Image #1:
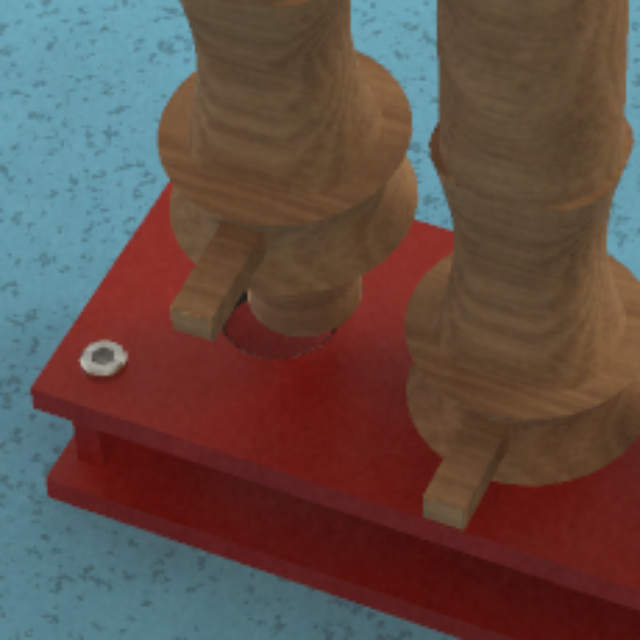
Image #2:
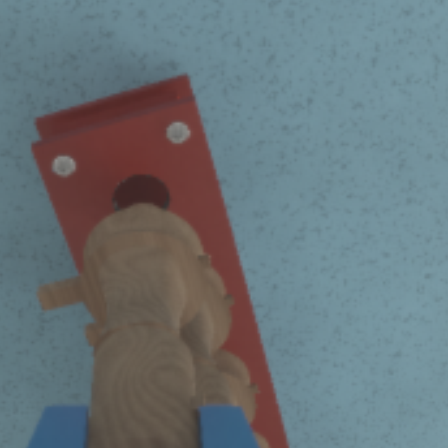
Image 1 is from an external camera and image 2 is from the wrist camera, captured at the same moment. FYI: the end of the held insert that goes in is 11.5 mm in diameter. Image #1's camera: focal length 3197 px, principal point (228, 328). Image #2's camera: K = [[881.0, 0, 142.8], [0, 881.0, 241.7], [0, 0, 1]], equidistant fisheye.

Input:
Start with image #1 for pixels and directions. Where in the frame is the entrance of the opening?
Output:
(279, 312)
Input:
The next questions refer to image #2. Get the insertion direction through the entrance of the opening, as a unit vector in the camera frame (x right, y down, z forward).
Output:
[-0.05, -0.50, 0.87]
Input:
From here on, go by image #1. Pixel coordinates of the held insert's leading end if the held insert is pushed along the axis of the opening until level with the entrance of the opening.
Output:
(307, 328)
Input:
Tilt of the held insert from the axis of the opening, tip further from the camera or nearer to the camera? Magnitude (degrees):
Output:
2° further
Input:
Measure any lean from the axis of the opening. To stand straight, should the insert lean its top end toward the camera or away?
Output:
away
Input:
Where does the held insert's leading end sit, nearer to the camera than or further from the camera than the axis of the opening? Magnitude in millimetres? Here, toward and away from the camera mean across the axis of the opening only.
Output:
2.4 mm nearer
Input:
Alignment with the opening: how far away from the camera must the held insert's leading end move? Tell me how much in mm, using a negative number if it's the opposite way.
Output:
2.4
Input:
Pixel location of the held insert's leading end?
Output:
(305, 294)
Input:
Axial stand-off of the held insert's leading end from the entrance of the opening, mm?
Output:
5.1 mm
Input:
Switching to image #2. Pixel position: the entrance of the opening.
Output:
(141, 200)
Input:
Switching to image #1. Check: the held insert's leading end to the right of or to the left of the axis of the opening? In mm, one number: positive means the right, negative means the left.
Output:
2.7
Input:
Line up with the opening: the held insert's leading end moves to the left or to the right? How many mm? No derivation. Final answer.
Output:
2.7 mm left
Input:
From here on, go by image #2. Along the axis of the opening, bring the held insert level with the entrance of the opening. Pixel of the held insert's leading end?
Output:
(141, 214)
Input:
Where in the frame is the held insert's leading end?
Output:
(143, 226)
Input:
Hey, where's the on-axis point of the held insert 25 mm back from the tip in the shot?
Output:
(143, 290)
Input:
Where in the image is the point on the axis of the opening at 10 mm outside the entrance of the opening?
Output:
(143, 222)
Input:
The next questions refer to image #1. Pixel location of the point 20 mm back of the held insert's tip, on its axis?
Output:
(288, 157)
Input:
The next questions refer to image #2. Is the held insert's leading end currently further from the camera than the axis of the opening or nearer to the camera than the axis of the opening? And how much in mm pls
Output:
3.6 mm further
